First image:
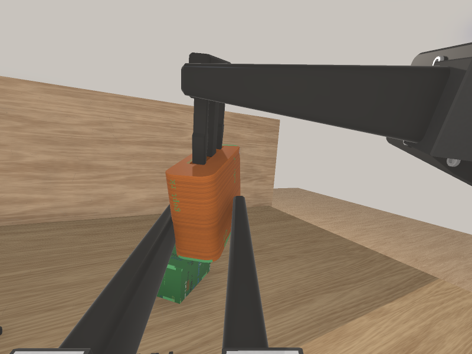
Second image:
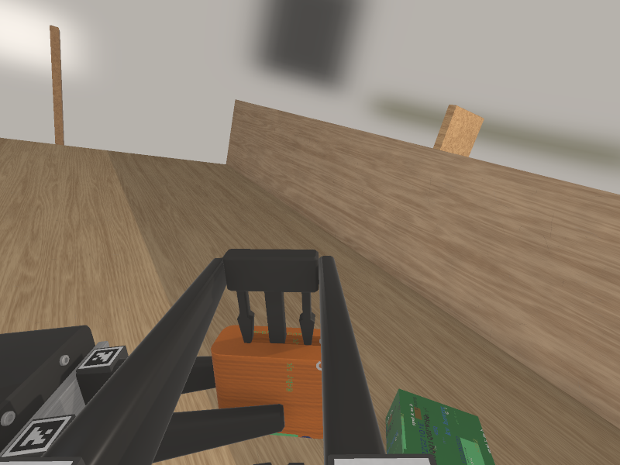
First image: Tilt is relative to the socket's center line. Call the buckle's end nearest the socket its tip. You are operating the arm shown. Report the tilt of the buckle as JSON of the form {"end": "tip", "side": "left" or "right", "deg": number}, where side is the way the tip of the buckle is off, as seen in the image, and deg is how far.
{"end": "tip", "side": "left", "deg": 6}

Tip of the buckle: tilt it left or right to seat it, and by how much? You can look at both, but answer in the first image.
Right by 6°

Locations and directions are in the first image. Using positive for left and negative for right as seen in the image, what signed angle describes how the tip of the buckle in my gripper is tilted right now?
6°

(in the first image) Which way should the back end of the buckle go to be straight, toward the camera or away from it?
Away from the camera, by 2°.

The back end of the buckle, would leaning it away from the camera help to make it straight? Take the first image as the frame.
Yes

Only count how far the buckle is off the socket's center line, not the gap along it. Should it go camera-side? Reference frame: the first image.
No.
